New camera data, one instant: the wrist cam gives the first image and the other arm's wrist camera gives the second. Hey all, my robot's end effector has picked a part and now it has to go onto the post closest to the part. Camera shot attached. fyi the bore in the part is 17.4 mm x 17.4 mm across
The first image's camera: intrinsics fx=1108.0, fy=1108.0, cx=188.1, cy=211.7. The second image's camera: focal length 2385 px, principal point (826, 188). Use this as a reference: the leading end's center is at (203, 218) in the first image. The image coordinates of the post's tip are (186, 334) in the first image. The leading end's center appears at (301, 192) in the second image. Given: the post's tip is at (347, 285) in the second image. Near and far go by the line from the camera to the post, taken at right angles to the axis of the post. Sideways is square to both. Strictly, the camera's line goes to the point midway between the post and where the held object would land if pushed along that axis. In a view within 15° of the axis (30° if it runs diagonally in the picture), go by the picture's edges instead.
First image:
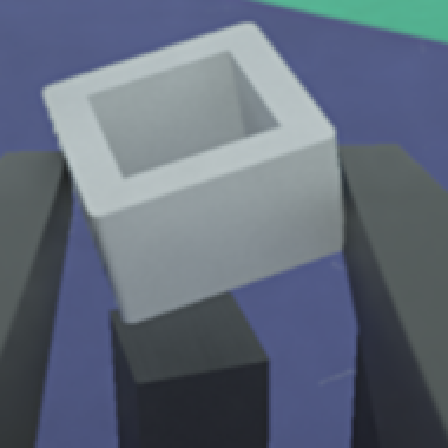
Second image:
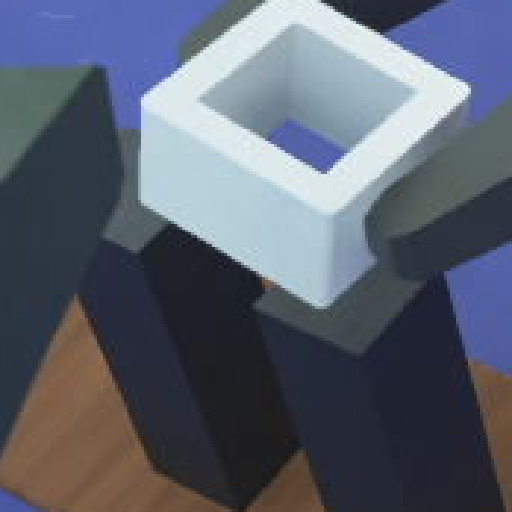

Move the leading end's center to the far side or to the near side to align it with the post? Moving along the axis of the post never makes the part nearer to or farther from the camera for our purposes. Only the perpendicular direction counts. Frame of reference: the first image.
Near side
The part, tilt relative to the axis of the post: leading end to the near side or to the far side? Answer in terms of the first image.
Far side
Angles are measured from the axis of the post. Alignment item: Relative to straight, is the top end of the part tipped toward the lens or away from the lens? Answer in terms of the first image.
The top end is tipped 12.0° toward the lens.
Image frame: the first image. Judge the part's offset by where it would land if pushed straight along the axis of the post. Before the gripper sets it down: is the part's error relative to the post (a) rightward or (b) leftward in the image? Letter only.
a
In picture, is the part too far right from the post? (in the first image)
Yes
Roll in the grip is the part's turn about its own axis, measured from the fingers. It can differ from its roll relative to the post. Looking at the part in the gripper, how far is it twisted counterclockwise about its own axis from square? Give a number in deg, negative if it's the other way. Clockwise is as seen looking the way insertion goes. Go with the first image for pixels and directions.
16.9
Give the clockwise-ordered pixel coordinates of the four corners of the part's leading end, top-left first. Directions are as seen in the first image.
(73, 191), (269, 126), (351, 248), (125, 328)
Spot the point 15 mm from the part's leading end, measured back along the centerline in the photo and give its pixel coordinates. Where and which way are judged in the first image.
(180, 115)
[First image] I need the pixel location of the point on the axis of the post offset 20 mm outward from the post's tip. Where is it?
(182, 189)
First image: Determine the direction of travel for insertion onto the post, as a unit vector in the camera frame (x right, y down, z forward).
[0.02, 0.88, 0.47]
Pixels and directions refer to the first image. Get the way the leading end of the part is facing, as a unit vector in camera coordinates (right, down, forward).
[0.18, 0.75, 0.63]
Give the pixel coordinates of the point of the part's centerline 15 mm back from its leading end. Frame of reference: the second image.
(308, 99)
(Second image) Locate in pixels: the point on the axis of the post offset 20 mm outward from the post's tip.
(313, 171)
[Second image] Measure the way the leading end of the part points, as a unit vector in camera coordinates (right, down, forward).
[-0.21, 0.69, 0.69]
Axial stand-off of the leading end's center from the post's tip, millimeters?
15.6 mm
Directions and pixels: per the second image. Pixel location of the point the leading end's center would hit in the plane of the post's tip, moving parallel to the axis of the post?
(328, 279)
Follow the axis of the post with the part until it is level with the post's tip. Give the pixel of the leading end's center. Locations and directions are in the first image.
(205, 329)
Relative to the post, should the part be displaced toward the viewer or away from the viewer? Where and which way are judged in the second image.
Toward the viewer
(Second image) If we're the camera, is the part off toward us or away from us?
away from us
